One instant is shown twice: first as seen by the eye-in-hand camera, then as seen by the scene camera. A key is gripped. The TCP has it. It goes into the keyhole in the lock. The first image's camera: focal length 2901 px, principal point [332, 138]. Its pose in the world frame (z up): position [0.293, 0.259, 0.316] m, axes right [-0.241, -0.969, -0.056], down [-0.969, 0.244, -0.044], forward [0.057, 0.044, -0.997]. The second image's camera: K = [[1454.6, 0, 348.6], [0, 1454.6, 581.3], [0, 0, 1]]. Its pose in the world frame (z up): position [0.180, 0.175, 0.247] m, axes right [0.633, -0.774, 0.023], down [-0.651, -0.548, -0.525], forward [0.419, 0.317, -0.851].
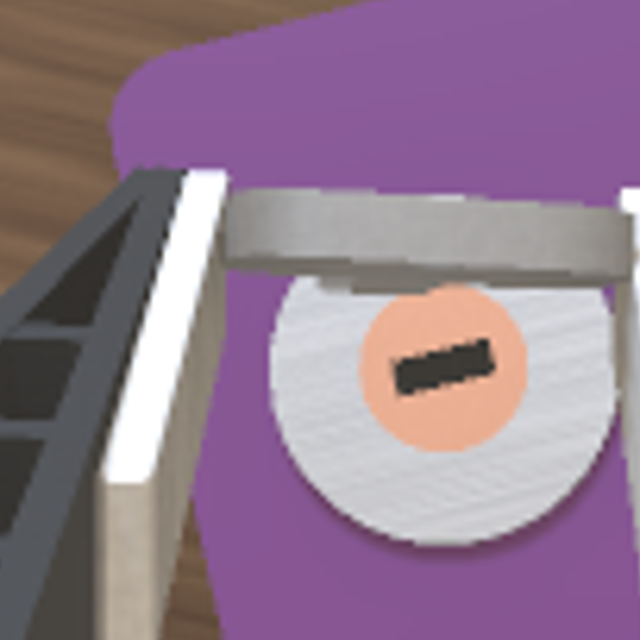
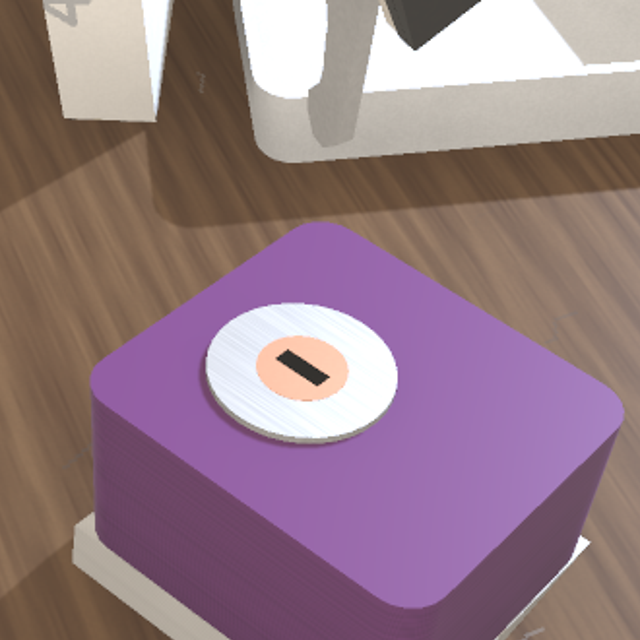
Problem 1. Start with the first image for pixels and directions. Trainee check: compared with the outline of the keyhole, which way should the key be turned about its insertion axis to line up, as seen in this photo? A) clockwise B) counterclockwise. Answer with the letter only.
B
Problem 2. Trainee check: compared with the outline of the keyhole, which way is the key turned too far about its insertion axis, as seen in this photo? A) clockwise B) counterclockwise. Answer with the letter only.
A
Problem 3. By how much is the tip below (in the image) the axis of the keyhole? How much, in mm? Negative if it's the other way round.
-2.4
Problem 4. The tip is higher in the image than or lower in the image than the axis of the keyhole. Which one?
Higher
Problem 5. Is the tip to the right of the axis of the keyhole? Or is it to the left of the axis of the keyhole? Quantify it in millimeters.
Left, 3.7 mm
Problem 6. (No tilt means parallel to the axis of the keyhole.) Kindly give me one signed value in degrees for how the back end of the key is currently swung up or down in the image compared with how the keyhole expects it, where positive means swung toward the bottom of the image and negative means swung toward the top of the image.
+5°
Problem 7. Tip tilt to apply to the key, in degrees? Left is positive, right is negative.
-10°
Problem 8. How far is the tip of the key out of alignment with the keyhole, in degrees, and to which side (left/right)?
10 degrees, left
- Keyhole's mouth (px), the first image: [443, 367]
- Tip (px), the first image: [361, 275]
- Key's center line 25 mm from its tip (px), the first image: [396, 256]
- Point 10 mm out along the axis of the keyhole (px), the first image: [436, 353]
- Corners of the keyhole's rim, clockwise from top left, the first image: [389, 362], [488, 337], [497, 373], [398, 397]
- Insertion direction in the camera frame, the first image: [0.09, 0.18, 0.98]
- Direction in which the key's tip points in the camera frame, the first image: [-0.08, 0.09, 0.99]
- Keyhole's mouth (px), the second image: [302, 368]
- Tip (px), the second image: [325, 138]
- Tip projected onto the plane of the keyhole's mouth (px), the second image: [300, 347]
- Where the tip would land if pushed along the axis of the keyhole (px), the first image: [397, 338]
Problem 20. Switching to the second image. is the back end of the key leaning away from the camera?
no
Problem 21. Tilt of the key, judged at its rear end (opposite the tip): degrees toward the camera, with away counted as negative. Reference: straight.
11°
